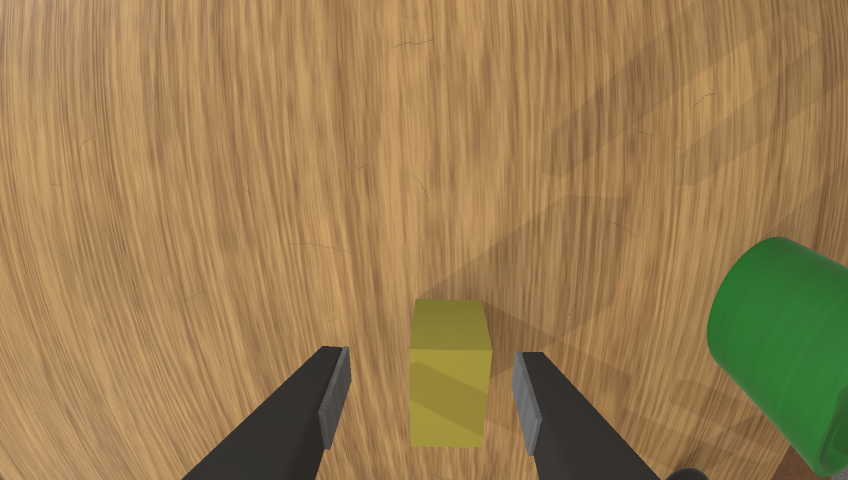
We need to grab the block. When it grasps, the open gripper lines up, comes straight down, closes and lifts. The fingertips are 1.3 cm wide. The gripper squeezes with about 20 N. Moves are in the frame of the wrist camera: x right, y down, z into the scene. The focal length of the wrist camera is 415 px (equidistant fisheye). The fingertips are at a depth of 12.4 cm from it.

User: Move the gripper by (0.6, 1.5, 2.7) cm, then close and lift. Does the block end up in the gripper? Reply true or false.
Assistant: true
